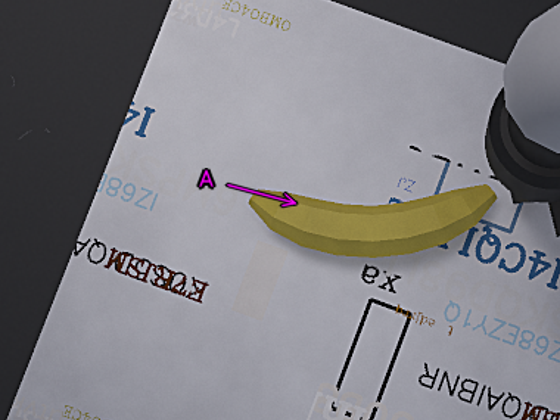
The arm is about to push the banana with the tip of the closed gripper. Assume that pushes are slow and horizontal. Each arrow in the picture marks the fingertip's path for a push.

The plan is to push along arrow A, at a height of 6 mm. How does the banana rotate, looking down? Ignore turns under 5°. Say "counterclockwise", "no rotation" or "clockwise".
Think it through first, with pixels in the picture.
The push goes from (227, 184) to (295, 203).
In the picture, it goes mostly right.
The center of mass is at (373, 222).
The push's line passes through the center of mass.
Pushing right, through the center of mass, slides it with almost no turn.
Answer: no rotation
